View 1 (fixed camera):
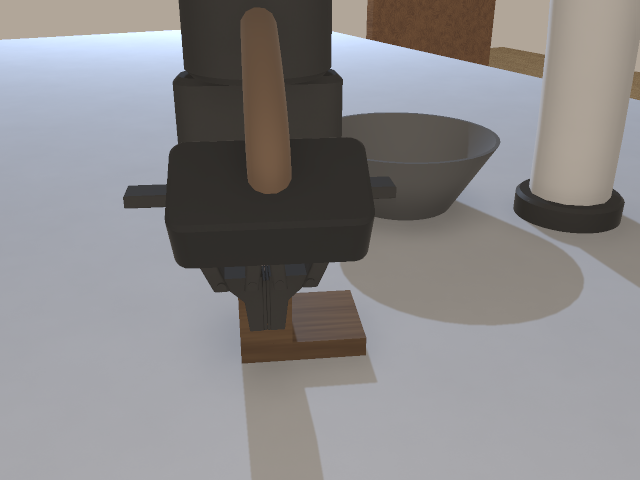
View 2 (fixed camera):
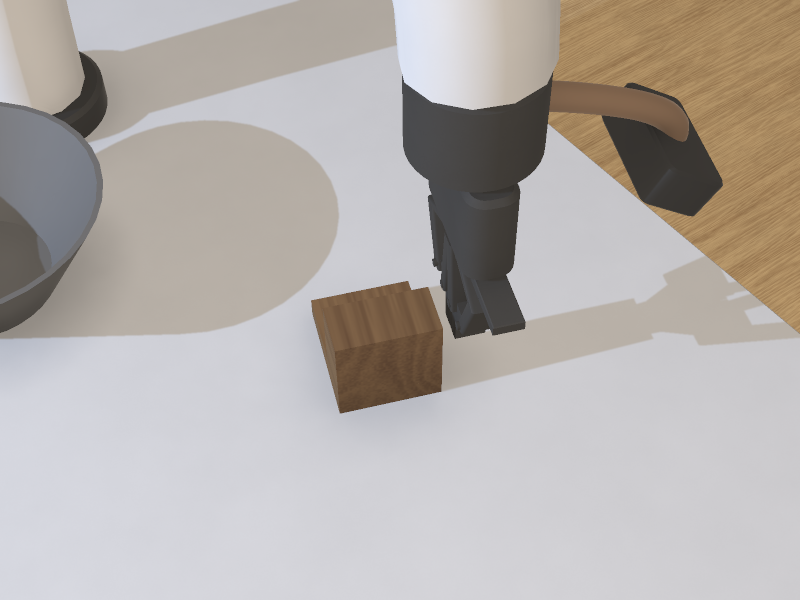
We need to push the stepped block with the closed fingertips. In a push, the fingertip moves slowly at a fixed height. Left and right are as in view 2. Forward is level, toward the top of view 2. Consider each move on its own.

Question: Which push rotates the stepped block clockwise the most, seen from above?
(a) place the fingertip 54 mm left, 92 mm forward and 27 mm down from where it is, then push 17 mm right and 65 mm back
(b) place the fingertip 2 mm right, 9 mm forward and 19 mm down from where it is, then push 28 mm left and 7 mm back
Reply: (a)

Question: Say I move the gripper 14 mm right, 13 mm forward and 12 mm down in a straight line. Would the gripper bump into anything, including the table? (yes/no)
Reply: no

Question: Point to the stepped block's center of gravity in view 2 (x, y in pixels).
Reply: [379, 344]

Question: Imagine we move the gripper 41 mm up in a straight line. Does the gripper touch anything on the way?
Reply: No
